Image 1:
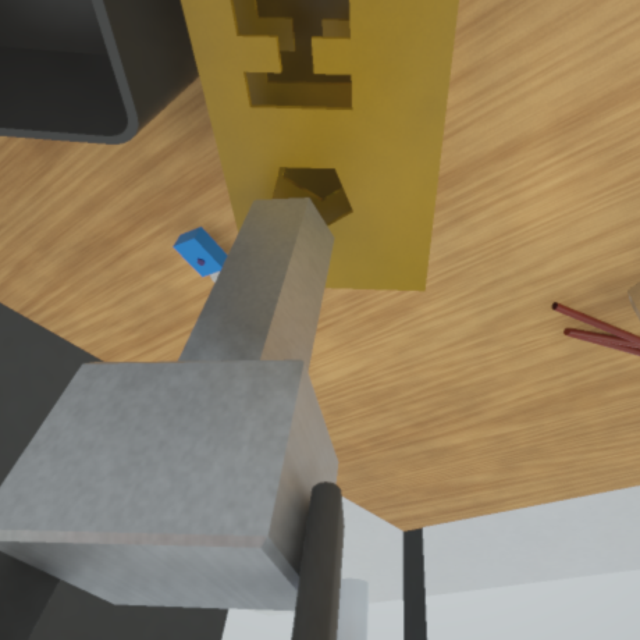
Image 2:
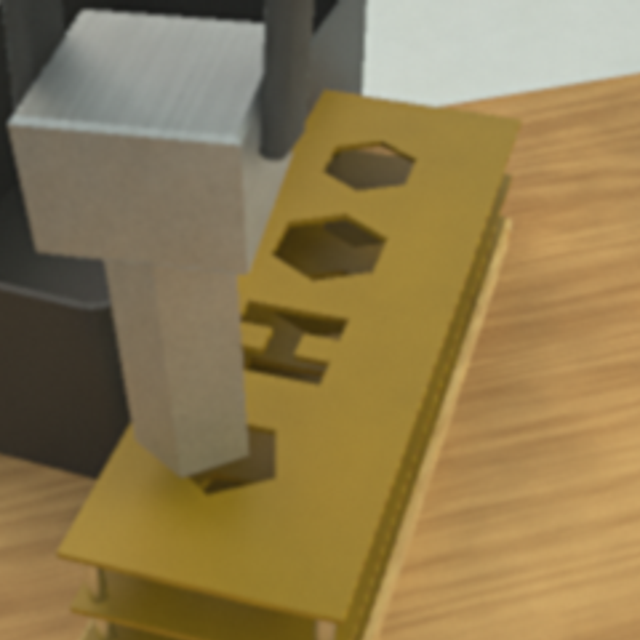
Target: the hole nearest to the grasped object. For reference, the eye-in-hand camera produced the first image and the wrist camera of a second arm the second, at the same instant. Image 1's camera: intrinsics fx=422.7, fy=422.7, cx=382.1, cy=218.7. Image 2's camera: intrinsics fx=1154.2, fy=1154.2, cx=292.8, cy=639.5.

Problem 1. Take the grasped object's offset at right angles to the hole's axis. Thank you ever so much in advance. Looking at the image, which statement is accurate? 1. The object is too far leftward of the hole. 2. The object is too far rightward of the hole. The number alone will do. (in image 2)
1
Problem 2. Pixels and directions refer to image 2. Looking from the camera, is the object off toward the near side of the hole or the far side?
Near side
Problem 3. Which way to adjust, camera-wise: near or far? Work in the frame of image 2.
Far.
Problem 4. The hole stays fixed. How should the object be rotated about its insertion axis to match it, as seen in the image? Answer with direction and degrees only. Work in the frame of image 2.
clockwise 6 degrees
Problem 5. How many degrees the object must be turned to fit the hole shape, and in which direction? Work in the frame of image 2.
6° clockwise
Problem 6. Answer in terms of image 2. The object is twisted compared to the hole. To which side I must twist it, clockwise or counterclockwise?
Clockwise
